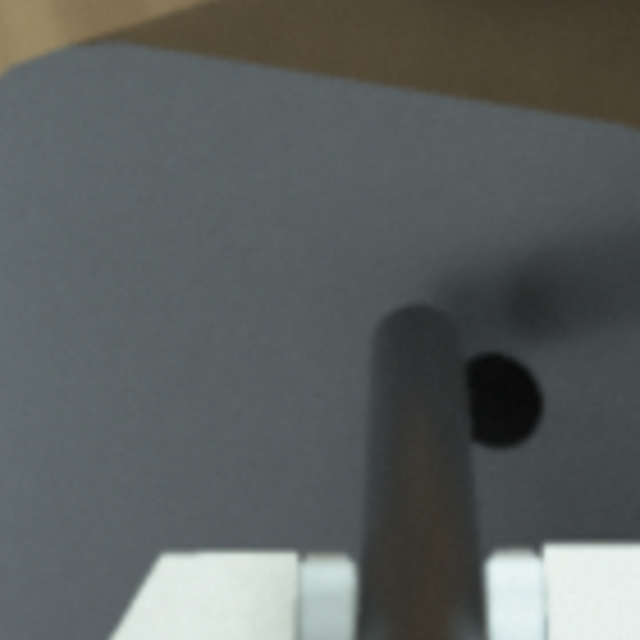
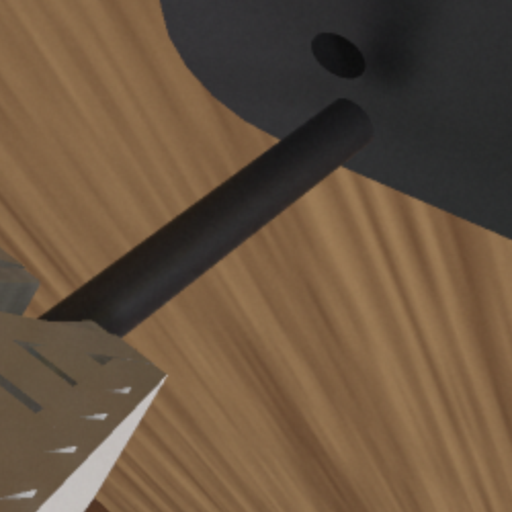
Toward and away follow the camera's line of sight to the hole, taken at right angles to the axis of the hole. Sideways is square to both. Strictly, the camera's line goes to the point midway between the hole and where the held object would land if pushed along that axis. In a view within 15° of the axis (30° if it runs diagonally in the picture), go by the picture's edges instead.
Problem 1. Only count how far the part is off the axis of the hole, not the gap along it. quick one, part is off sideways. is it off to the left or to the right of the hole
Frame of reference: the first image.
to the left
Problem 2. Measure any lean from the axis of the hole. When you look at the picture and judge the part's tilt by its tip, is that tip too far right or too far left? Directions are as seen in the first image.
The tip is too far left.
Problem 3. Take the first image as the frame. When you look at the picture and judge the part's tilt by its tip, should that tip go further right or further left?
The tip should go further right.
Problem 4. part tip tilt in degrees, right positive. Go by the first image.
-18.4
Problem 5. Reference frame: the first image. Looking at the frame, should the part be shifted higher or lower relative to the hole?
Lower
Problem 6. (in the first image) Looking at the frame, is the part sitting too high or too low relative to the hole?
Too high
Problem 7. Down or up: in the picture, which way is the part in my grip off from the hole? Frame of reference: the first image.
up
